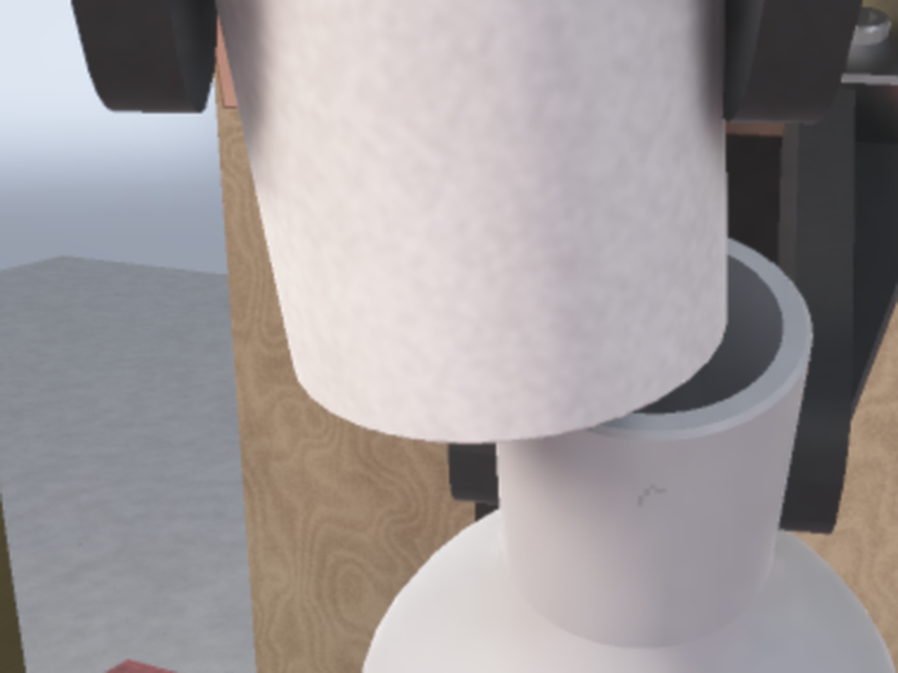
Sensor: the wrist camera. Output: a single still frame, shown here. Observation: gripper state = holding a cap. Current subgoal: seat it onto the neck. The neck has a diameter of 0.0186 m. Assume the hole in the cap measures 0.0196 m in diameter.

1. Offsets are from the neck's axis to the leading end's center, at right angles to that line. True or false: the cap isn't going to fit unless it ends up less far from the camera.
False

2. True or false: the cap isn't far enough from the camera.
True

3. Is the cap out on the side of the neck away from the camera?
No

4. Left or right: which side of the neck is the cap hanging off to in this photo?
left

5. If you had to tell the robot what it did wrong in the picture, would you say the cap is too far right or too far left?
I'd say it's too far left.

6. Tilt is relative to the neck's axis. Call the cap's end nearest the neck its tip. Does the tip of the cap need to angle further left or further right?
Further left

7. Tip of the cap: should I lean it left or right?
Left.

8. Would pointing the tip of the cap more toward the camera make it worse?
Yes

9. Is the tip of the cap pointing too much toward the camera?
Yes

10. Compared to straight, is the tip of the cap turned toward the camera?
Yes
